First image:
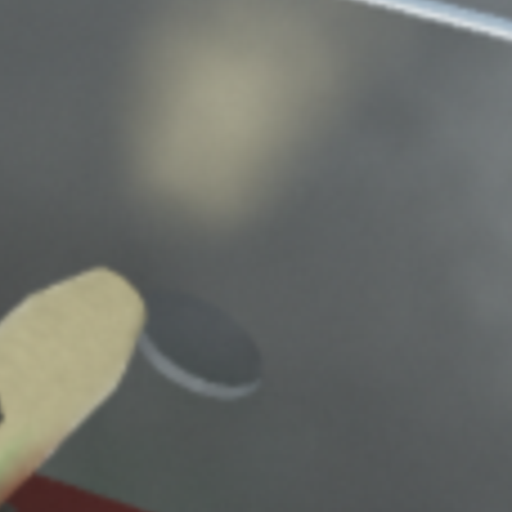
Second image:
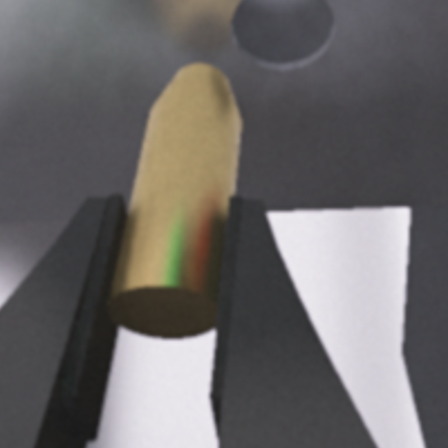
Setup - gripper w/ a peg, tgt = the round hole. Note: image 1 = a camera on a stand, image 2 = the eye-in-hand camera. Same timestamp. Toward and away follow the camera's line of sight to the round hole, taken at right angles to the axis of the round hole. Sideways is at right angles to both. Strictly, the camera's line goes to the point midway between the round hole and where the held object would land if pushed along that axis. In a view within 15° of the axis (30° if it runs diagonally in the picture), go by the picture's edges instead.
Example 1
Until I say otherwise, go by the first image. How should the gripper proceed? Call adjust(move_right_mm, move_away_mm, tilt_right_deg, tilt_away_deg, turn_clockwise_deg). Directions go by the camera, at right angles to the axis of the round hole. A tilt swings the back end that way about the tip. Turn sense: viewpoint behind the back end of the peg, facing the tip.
adjust(12.4, 11.3, 9, 0, 0)
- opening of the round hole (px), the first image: [195, 345]
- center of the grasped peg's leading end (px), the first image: [114, 300]
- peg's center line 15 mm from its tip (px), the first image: [44, 369]
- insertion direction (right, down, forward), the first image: [0.41, -0.62, 0.67]
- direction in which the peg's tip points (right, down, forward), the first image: [0.54, -0.53, 0.66]
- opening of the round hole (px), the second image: [283, 28]
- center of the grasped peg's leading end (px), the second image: [201, 83]
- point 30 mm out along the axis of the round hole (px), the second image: [289, 128]
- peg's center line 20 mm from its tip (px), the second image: [188, 168]
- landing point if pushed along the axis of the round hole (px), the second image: [204, 55]
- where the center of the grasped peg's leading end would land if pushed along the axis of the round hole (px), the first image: [146, 254]
